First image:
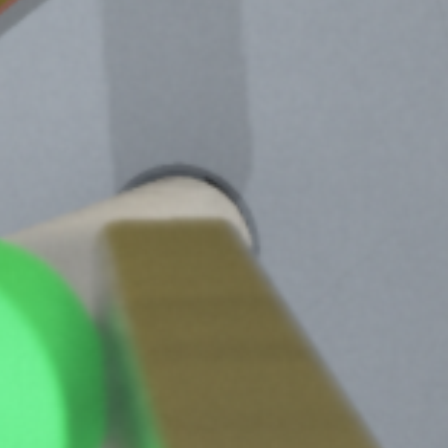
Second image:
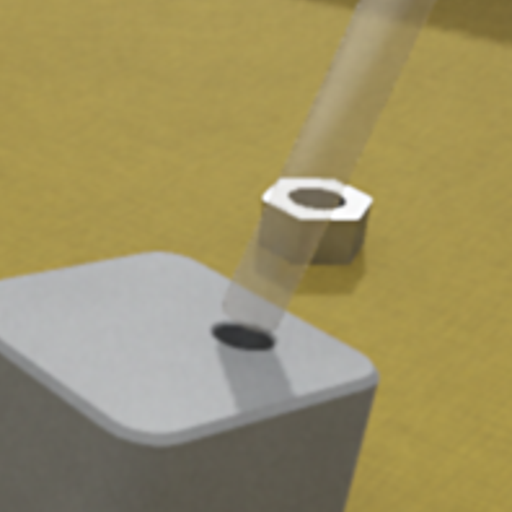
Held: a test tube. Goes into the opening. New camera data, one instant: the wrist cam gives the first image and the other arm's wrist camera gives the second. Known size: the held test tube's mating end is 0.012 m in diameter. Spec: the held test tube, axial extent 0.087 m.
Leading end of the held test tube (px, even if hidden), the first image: x=182, y=249
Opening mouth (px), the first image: x=179, y=245
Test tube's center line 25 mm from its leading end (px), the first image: x=133, y=280
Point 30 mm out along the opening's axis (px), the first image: x=211, y=290
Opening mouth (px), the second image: x=243, y=335
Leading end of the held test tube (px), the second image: x=247, y=318
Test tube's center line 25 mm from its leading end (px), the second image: x=300, y=206
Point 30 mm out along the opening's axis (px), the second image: x=273, y=194
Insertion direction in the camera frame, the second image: [-0.11, 0.89, 0.44]
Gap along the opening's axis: 0.0039 m
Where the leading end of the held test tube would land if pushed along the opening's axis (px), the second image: x=244, y=335
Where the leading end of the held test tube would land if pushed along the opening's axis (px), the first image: x=178, y=244
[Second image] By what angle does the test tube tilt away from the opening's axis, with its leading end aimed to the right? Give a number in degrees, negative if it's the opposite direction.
-12.3
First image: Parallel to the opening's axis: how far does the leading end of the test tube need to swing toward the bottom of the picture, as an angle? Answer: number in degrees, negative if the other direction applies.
-0.9
